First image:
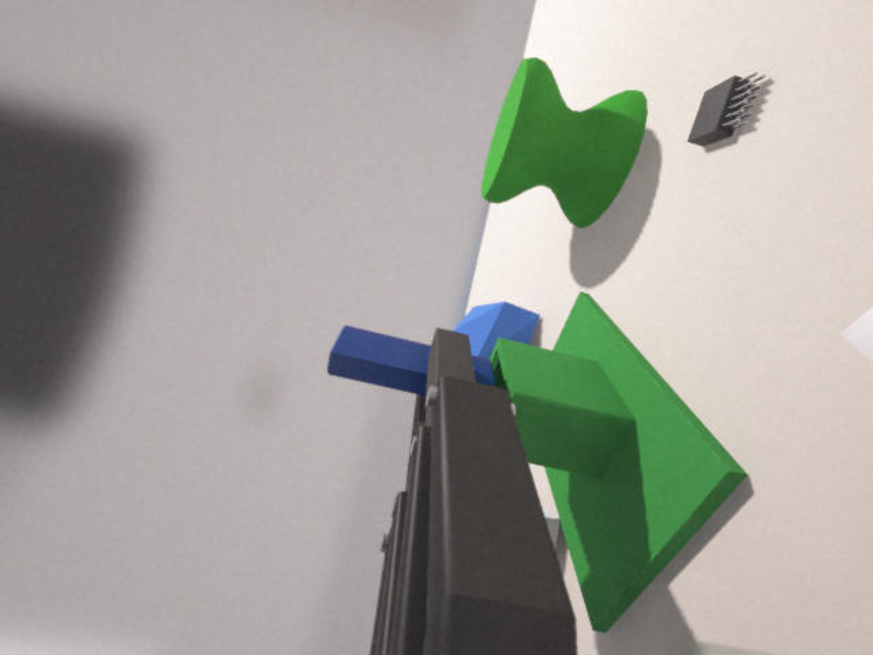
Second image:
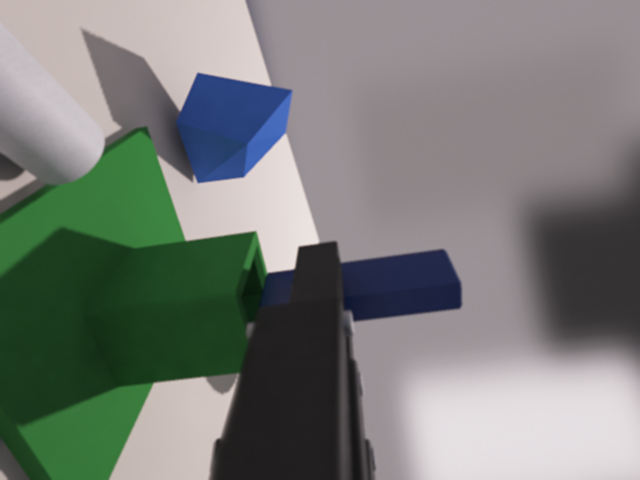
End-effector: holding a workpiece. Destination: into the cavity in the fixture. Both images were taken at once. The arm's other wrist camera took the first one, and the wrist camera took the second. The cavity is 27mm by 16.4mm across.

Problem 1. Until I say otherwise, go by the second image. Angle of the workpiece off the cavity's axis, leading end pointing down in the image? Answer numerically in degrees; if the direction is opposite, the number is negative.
0
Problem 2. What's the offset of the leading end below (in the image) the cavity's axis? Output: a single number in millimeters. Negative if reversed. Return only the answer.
+2.0
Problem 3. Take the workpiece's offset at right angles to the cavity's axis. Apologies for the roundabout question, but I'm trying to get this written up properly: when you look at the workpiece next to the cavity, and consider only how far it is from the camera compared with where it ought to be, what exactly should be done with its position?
Move it closer to the camera
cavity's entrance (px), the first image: (493, 391)
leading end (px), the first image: (491, 384)
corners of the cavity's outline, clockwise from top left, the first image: (495, 354), (505, 397), (489, 433), (483, 387)
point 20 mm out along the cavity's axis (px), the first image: (441, 379)
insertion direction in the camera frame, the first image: [0.97, 0.24, 0.10]
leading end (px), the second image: (264, 301)
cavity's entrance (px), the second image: (257, 295)
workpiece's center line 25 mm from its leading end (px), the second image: (344, 291)
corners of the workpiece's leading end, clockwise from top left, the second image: (265, 276), (270, 294), (263, 329), (258, 308)
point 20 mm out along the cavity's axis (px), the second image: (321, 287)
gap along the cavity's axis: 1.6 mm
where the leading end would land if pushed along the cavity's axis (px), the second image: (259, 302)
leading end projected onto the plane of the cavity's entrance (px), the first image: (495, 385)
